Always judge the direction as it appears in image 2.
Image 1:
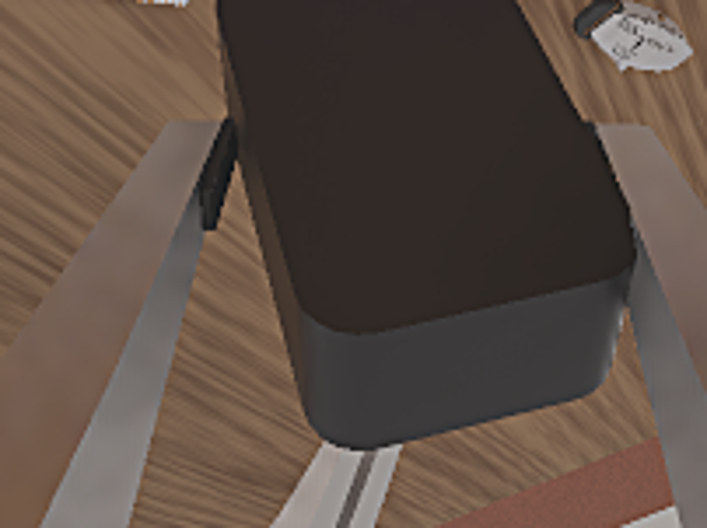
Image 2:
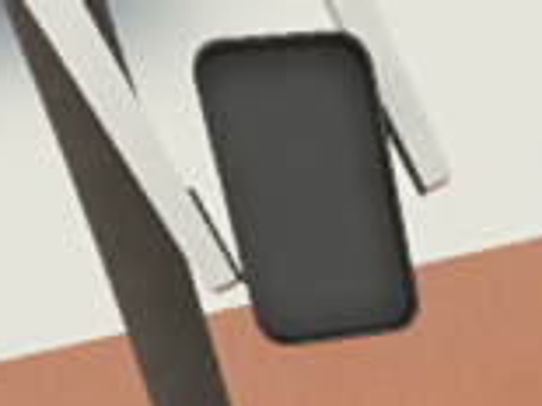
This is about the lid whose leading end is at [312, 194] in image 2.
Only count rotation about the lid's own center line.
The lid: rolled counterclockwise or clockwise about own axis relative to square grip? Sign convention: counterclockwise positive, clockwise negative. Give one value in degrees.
-17
